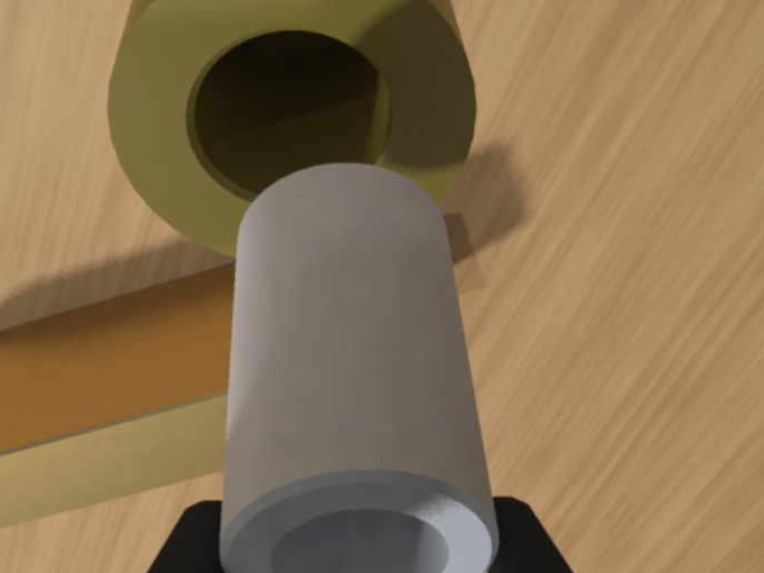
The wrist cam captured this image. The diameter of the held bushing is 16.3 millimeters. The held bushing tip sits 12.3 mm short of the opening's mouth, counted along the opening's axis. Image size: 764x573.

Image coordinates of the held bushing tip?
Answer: [342, 245]
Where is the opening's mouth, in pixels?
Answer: [294, 124]
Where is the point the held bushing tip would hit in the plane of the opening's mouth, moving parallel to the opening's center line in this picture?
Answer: [336, 157]
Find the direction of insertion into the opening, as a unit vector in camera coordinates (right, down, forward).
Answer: [-0.05, -0.61, 0.79]
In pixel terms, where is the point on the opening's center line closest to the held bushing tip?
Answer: [294, 210]
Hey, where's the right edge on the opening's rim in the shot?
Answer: [393, 120]
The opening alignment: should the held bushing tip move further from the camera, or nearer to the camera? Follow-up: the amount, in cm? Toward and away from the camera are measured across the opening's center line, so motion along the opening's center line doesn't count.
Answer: nearer, 0.4 cm
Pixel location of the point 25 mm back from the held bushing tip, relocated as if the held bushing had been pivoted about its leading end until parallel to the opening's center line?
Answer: [361, 513]
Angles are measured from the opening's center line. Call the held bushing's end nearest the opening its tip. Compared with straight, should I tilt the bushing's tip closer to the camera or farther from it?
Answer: Farther from the camera.
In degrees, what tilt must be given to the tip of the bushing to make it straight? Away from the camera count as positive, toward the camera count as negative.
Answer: +4°
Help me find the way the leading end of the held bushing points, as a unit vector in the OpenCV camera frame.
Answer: [-0.05, -0.66, 0.75]
